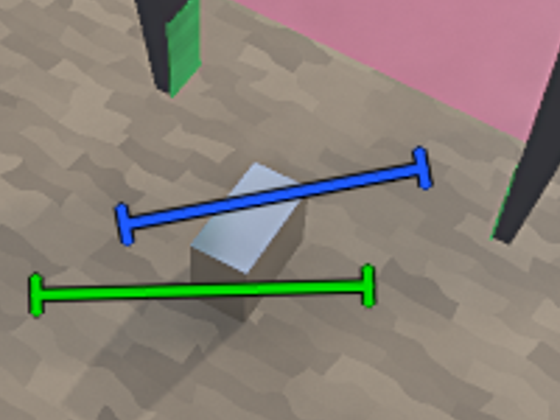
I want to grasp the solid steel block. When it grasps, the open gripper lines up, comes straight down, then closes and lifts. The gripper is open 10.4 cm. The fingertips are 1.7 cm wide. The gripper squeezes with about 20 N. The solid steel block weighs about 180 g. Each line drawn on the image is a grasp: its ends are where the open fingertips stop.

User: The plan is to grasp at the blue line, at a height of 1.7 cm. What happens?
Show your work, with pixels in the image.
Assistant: Open fingertips: (124, 224) and (422, 168)
Way in: clear.
The fingers overlap it by 1.2 cm from their tips.
They meet a corner or a slope.
That's too steep for friction to hold.
Answer: It slips out as the fingers close.
